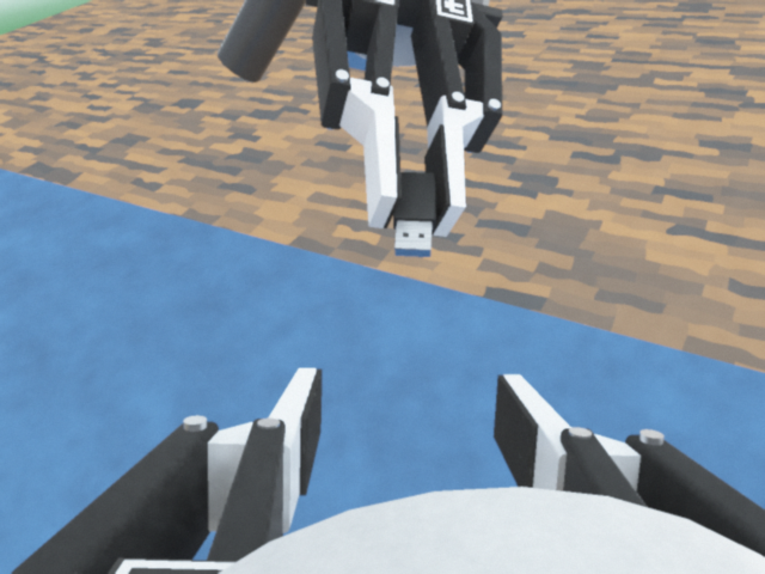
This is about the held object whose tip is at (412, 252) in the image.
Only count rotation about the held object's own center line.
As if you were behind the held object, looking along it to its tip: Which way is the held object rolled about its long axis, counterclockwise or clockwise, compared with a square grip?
clockwise
